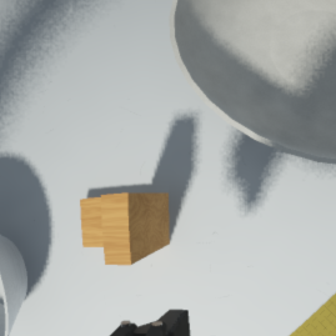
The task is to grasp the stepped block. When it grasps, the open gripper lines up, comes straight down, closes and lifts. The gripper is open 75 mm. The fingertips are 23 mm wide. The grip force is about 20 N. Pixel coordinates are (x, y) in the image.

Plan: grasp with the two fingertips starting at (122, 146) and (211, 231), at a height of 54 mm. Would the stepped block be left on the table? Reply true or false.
true
